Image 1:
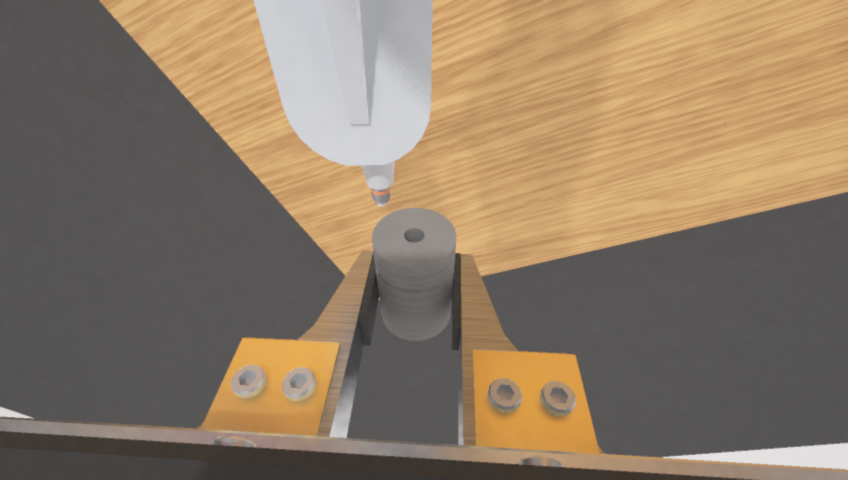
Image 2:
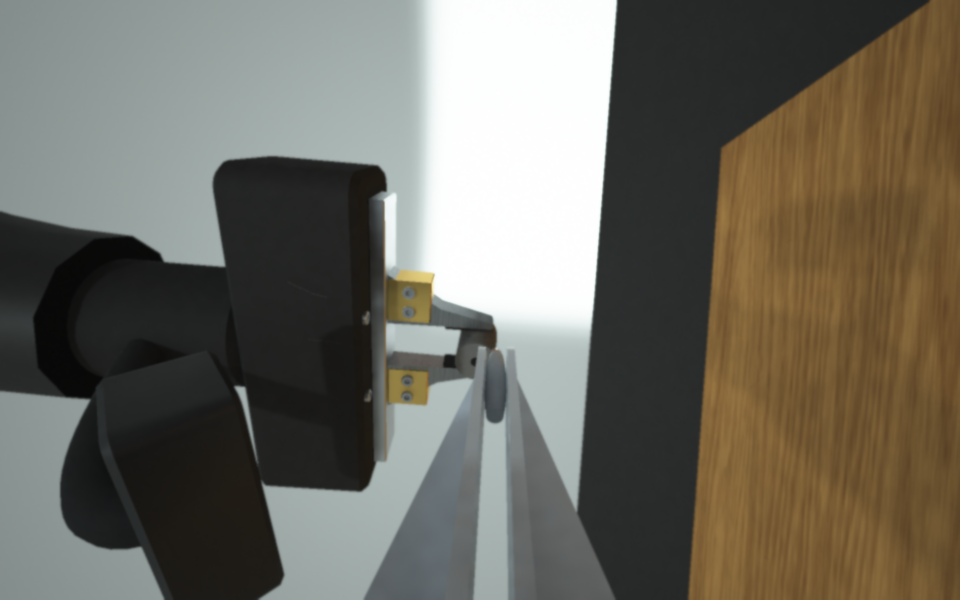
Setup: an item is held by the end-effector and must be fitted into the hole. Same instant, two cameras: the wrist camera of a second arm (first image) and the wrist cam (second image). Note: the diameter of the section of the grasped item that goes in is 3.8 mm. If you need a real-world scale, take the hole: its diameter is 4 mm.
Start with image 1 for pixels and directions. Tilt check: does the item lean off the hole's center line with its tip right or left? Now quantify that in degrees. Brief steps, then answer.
Tip at (381, 202)
10 mm back along its center line: (377, 161)
If it were straight, that would be at (377, 161)
The difference has a component of 0.2 px right
At about 5.4 px/mm, that's 0.2 / 5.4 = 0.0 mm
Its tail end leans asin(0.0 / 10) = 0° that way
Answer: 0°

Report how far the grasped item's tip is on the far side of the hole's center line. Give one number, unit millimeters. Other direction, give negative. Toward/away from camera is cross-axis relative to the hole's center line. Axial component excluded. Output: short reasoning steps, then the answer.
Image 1: tip at (381, 202), hole at (414, 235)
Image 2: tip at (496, 349), hole at (475, 362)
Let g be the gap along the axis, d the offset away from image 1's camera, and s the offset to the right in image 1
s ≈ -6.0 mm
In image 1 it looks 6.7 mm out along the axis: 0.71 g + 0.7 d + 0.04 s = 6.7
In image 2 it looks 7.4 mm across the axis (right is positive): 0.99 d + 0.17 s = 7.4
Solving: g = 1.4 mm, d = 8.5 mm
Answer: +8.5

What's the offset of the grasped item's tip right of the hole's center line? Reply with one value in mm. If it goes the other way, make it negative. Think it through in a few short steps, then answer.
Tip at (381, 202), hole at (414, 235)
Gap along the axis ≈ 1.5 mm
Pushed straight in, it lands at (382, 208)
Its miss has a component of 30.0 px left
Scale that way ≈ 5.03 px/mm
Offset = 30.0 / 5.03 = 6.0 mm
Answer: -6.0
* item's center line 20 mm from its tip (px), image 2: (495, 379)
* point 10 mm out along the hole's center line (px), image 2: (473, 376)
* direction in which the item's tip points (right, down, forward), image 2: [0.05, -0.38, 0.92]
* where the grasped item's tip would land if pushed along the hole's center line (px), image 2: (496, 347)
